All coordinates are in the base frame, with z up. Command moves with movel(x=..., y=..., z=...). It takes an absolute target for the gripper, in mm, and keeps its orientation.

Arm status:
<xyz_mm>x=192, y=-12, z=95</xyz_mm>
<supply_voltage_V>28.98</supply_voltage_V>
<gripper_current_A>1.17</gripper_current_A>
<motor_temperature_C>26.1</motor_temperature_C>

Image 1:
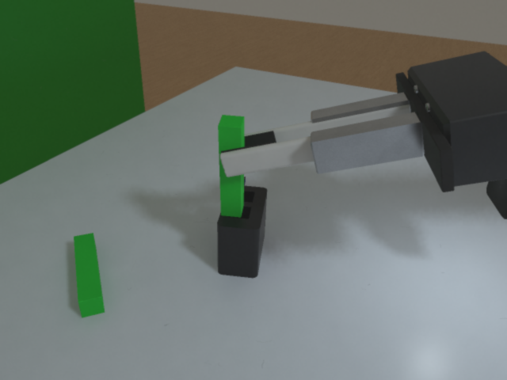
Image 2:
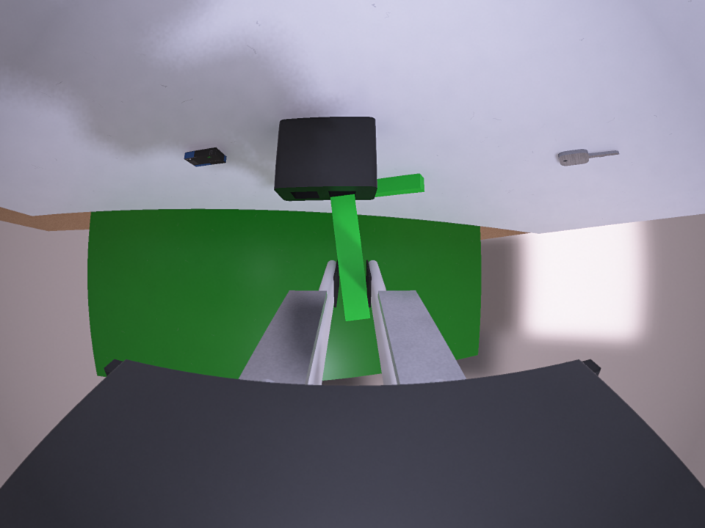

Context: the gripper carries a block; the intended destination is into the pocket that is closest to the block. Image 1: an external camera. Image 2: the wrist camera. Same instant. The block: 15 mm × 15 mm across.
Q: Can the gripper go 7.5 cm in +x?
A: movel(x=267, y=-12, z=95)
